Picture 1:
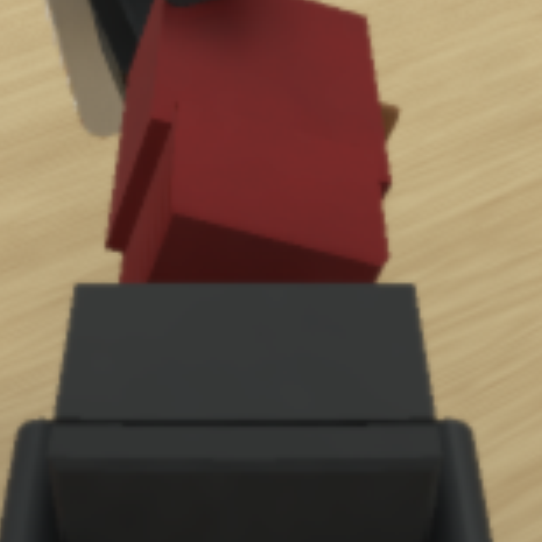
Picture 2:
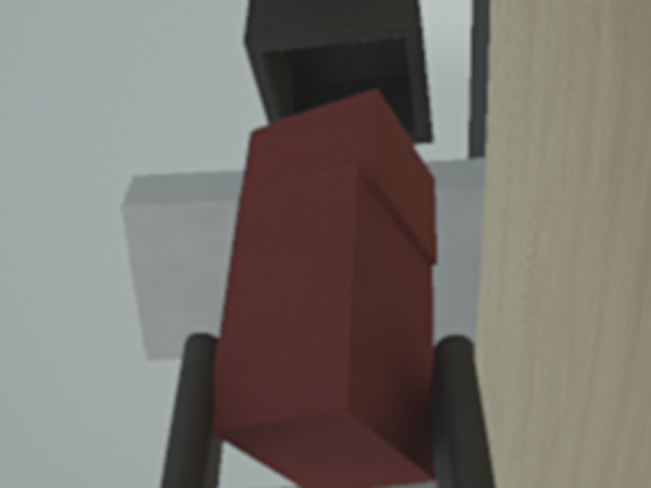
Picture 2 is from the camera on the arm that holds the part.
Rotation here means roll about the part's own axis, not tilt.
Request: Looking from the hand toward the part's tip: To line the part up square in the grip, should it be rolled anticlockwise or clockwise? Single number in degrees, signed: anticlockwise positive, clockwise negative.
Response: -28

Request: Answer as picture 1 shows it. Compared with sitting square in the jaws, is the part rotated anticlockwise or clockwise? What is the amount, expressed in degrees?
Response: 28° clockwise
